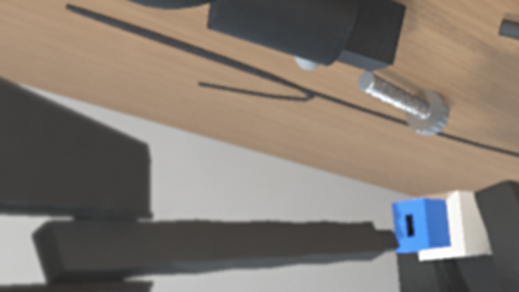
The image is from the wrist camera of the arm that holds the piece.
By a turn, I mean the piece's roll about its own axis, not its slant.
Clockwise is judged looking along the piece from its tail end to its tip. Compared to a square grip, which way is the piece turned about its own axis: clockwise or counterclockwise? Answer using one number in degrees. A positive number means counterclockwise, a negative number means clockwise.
26
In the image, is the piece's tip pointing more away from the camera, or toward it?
away
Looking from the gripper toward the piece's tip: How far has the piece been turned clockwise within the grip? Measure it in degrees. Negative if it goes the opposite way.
-26
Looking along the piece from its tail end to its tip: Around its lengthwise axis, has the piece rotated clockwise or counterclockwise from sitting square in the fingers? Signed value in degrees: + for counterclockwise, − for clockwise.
26
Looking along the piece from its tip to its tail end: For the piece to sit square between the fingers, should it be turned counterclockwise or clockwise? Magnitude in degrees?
counterclockwise, 26°
